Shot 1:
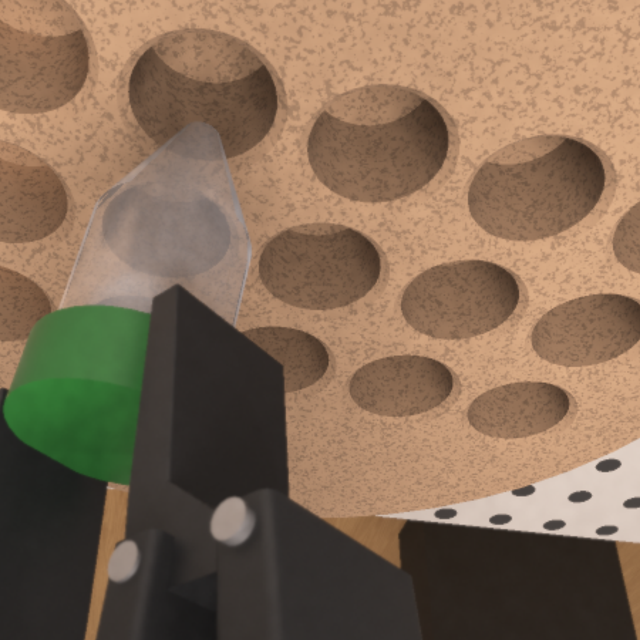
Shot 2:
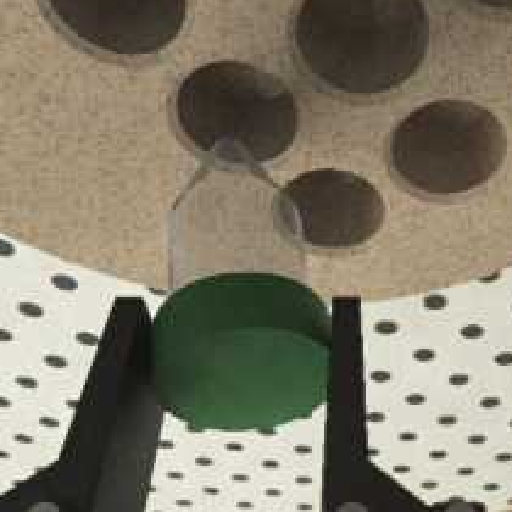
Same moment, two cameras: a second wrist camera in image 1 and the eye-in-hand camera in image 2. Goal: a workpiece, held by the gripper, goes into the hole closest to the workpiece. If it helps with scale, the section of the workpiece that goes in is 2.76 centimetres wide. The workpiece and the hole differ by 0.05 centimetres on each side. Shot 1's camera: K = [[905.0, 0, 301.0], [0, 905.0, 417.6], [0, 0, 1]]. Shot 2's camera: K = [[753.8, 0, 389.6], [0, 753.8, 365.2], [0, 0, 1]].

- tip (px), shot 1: (201, 136)
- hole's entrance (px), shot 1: (202, 107)
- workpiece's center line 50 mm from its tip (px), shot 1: (137, 360)
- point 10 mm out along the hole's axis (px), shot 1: (199, 140)
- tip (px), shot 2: (228, 150)
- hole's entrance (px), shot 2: (237, 121)
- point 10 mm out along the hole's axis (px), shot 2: (232, 149)
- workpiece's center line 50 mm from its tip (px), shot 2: (242, 322)
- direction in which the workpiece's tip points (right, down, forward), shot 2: [-0.18, -0.82, 0.55]
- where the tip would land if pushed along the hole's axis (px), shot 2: (233, 122)
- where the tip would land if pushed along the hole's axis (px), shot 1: (205, 103)
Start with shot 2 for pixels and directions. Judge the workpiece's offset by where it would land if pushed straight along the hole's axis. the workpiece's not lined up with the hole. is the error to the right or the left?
to the left
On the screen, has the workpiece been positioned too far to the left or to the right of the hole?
It has been positioned too far to the left.
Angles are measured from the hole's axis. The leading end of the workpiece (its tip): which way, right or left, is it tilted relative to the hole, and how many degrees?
Left, 10°
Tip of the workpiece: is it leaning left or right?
Left.
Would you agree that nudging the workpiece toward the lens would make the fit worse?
No
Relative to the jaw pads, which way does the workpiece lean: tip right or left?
left
